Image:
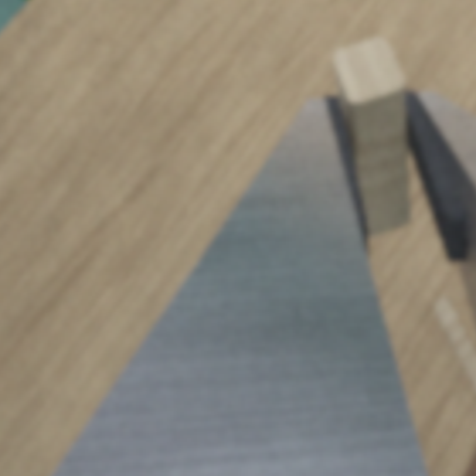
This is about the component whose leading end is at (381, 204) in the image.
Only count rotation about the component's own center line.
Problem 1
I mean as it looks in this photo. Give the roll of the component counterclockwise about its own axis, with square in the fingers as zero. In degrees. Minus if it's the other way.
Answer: 11.1
